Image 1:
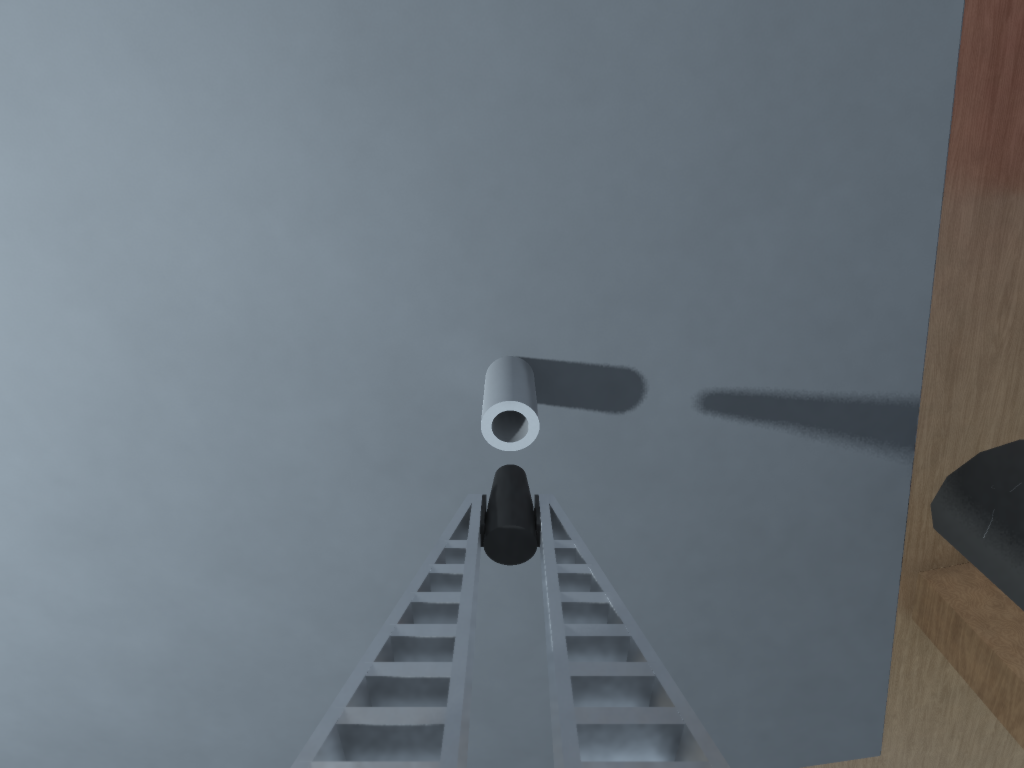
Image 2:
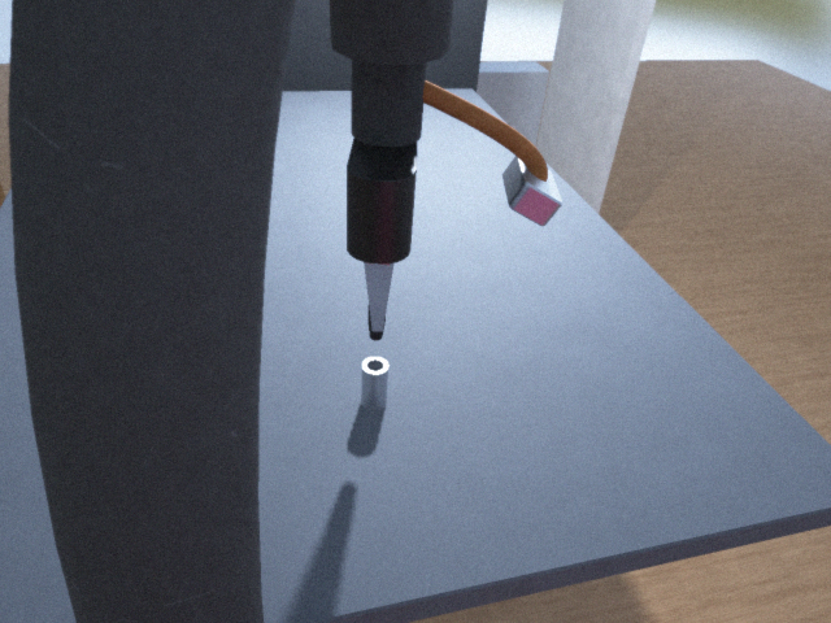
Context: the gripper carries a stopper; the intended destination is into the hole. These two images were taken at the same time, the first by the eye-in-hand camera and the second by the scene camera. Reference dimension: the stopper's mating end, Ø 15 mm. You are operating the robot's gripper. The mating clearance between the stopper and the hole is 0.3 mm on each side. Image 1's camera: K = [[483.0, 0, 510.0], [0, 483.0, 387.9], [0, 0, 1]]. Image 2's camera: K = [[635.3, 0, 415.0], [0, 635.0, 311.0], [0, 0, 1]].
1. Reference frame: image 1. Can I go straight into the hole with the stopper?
Yes. It's lined up and straight, so guide it straight in.
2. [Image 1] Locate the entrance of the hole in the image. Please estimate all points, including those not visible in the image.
(510, 426)
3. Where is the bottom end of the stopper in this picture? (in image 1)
(510, 477)
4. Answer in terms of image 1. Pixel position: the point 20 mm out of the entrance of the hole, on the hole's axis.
(510, 454)
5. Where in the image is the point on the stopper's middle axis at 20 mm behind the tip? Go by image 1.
(510, 516)
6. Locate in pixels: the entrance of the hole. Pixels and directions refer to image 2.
(375, 365)
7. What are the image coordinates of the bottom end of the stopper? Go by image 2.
(376, 336)
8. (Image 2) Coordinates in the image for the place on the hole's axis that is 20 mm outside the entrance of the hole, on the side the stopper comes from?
(376, 348)
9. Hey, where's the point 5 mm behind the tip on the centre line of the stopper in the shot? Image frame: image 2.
(376, 332)
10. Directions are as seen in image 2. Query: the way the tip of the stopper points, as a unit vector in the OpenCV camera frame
[-0.07, 0.80, 0.59]
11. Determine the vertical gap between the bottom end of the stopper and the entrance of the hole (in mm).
34.0 mm
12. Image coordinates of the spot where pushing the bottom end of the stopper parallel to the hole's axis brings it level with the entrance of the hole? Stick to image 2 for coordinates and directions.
(374, 365)
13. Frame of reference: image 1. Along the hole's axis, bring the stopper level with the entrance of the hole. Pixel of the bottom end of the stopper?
(510, 427)
